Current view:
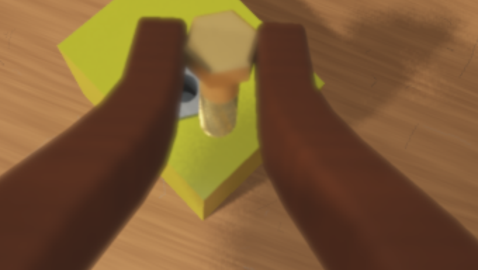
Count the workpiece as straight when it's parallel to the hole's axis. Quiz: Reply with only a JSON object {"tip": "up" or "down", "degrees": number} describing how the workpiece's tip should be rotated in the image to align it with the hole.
{"tip": "up", "degrees": 14}

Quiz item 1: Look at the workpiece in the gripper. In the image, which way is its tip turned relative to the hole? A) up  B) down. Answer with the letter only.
B

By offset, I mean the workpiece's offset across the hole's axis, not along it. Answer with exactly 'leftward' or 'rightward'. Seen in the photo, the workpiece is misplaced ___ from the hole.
rightward

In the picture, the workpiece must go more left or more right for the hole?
More left

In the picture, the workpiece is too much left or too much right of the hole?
Too much right

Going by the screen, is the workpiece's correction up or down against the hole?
The correction is up on the screen.
